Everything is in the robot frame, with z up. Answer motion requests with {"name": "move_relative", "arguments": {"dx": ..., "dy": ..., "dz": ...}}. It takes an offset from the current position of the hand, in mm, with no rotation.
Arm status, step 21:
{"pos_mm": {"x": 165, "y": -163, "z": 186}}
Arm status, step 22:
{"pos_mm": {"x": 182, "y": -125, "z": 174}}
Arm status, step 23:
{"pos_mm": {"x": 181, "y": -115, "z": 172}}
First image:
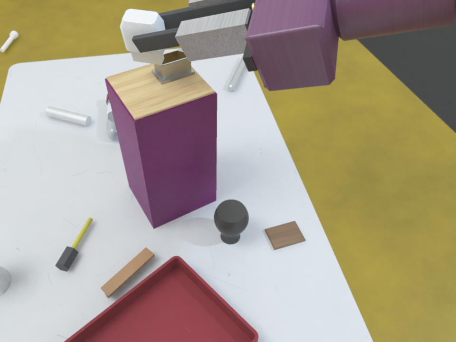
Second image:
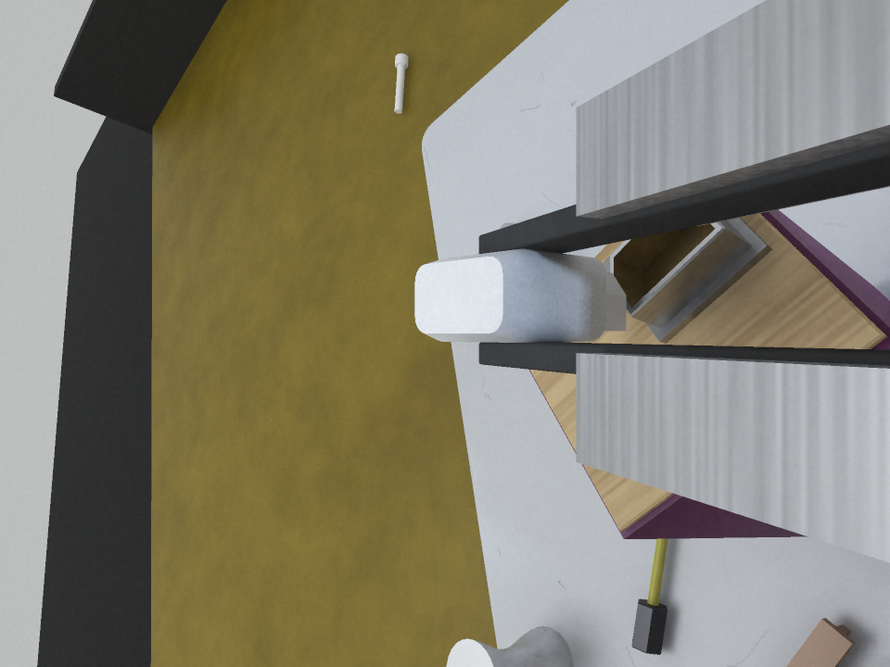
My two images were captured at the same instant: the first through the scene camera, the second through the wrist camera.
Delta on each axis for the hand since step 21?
{"x": 16, "y": 48, "z": -14}

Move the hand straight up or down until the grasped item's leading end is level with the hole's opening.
{"name": "move_relative", "arguments": {"dx": 0, "dy": 0, "dz": -4}}

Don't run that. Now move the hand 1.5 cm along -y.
{"name": "move_relative", "arguments": {"dx": 0, "dy": -15, "dz": 0}}
